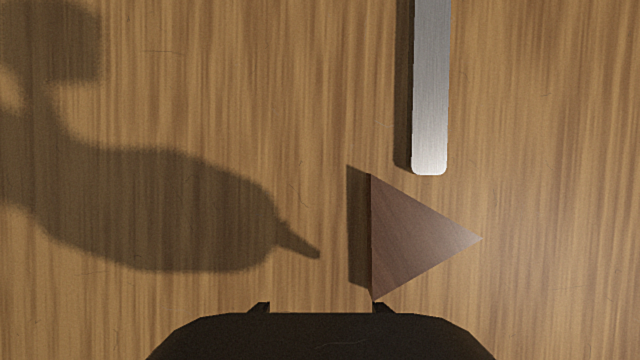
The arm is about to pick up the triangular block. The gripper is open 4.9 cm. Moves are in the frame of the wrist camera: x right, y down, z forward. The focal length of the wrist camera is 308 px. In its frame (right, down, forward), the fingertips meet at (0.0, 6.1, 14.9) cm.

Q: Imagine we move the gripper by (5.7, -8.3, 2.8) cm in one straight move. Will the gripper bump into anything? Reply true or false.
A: false

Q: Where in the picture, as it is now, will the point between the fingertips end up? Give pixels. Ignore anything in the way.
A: (420, 140)
